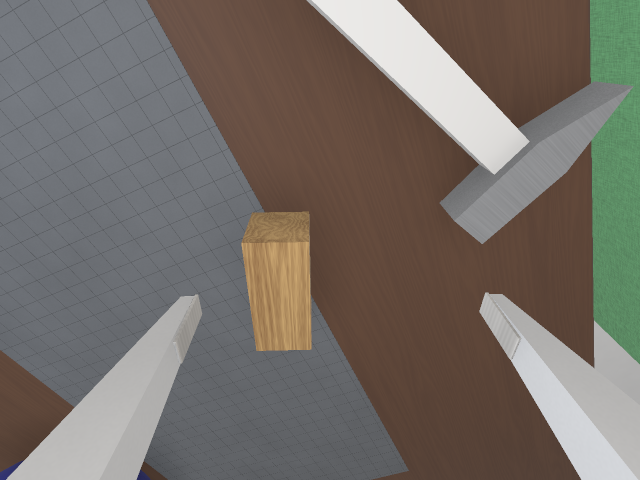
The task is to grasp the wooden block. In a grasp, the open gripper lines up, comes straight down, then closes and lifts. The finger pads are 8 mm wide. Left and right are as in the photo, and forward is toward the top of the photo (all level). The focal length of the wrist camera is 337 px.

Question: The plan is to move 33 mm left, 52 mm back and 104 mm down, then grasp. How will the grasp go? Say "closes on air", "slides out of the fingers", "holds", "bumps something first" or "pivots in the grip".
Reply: holds
